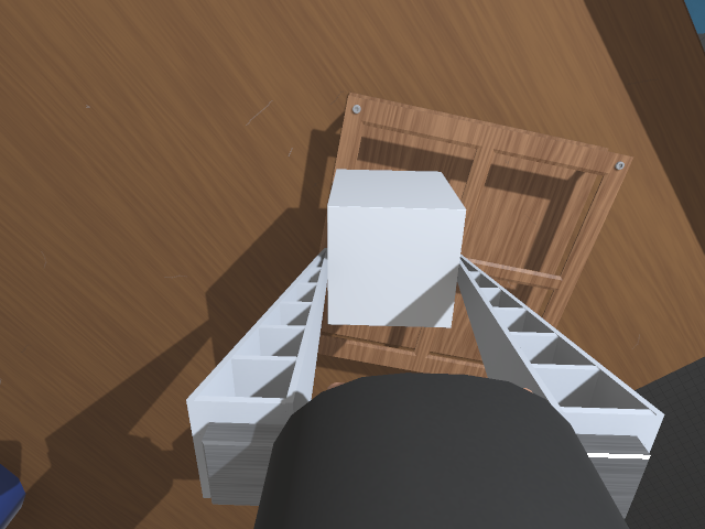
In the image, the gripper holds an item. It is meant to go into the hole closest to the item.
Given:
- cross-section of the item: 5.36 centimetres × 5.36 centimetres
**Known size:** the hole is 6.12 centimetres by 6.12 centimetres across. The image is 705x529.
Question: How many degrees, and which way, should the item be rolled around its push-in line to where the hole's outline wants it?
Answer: 10° clockwise.
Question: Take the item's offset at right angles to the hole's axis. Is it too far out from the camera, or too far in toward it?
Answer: Too far out from the camera, 8.4 mm.
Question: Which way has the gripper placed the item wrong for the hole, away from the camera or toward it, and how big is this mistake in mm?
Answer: Away from the camera, 8.4 mm.
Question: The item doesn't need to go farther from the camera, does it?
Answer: No, it doesn't.
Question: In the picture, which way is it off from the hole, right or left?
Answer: left
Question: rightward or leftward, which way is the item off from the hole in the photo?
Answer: leftward
